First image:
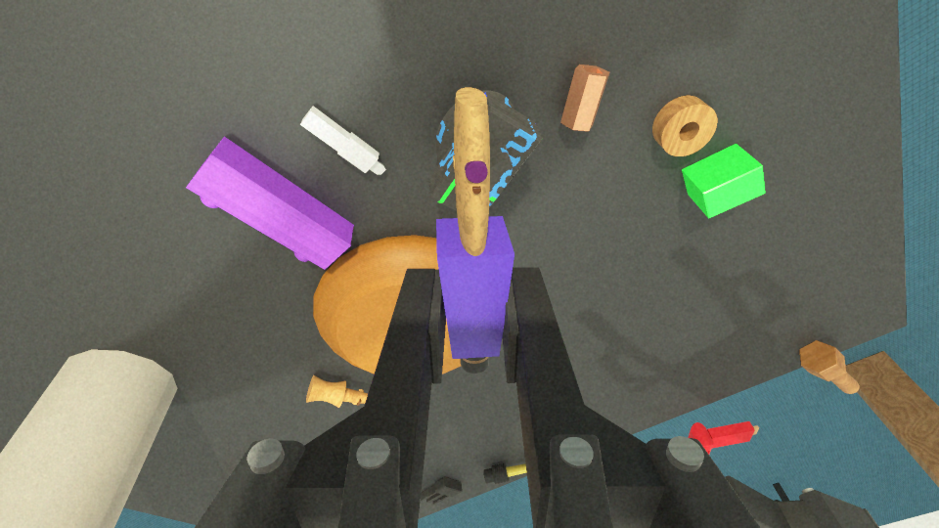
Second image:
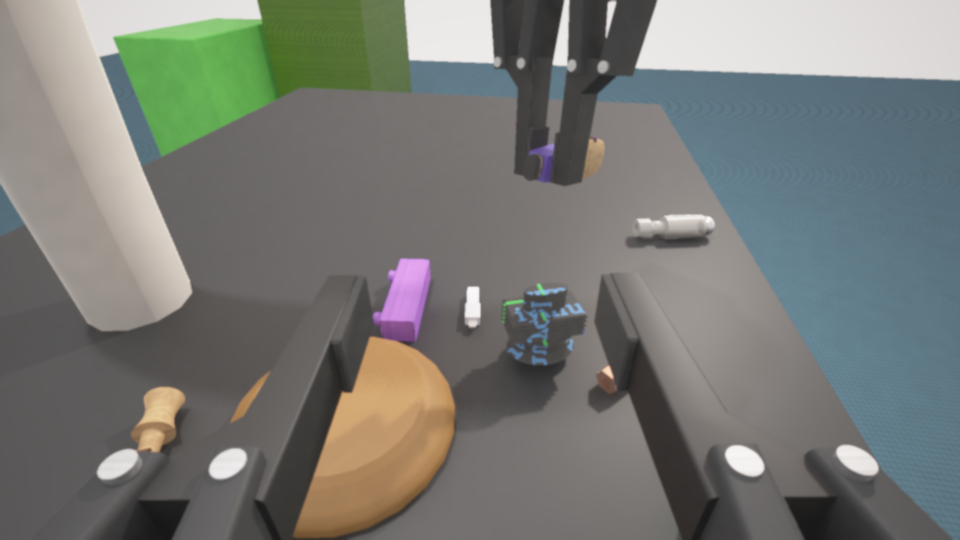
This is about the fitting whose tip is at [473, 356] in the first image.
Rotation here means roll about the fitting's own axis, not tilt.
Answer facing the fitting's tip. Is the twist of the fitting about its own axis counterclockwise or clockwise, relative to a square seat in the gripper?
Clockwise
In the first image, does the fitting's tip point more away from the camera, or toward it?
Away
